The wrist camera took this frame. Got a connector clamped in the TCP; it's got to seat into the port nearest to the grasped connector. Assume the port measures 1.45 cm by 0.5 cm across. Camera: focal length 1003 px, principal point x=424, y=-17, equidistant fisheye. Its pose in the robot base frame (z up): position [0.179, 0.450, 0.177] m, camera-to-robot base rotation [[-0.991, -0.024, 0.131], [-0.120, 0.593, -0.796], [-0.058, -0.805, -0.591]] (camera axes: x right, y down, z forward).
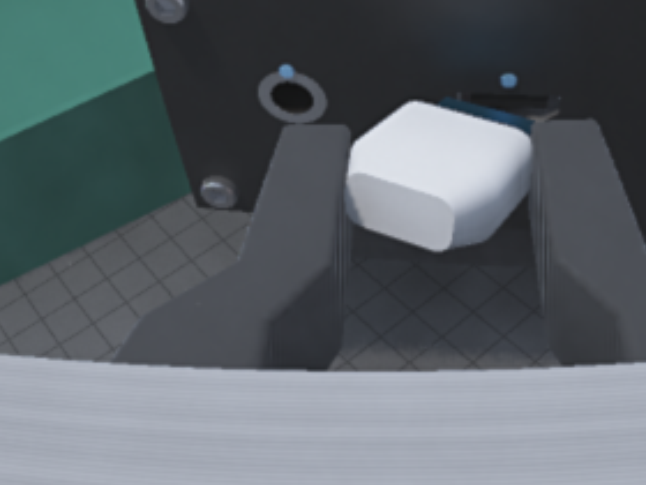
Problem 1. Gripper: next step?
Swing the connector's back end 20° to the right and 20° away from the viewer, pivoting on its leading end. Twist it 2° anticlockwise, as seen from its back end. Move the connector 2.1 mm to the right and 2.5 mm away from the viewer. Then guide it straight in.
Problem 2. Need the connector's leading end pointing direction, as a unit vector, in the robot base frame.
[-0.32, -0.89, -0.34]
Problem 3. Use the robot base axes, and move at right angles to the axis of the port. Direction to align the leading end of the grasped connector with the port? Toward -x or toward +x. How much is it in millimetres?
-x, 1.9 mm
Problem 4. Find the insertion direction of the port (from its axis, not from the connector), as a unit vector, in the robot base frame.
[0.00, -1.00, 0.00]
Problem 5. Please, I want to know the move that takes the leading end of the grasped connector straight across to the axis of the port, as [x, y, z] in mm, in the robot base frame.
[-1.9, 0.0, -2.6]
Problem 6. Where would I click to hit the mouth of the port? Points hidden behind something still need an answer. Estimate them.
x=508, y=107
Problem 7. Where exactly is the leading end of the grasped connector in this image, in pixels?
x=492, y=123
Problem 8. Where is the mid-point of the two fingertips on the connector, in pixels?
x=441, y=169
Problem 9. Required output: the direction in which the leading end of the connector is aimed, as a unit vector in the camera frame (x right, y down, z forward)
[0.44, -0.24, 0.87]
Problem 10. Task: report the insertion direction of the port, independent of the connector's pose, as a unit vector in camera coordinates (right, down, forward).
[0.12, -0.59, 0.80]
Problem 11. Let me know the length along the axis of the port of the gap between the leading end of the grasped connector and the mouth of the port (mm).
6.1 mm
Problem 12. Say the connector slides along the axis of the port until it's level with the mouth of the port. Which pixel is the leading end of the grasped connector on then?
x=495, y=93
